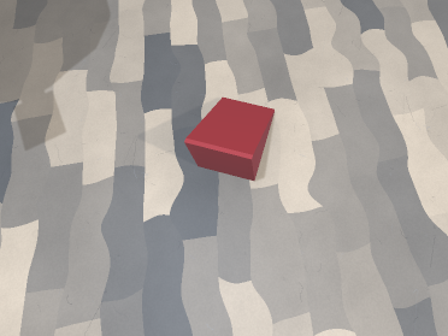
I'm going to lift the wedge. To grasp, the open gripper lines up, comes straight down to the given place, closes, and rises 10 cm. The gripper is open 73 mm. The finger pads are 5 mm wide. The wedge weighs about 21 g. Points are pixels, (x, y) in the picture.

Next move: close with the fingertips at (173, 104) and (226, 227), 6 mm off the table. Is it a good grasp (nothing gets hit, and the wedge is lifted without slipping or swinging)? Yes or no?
No
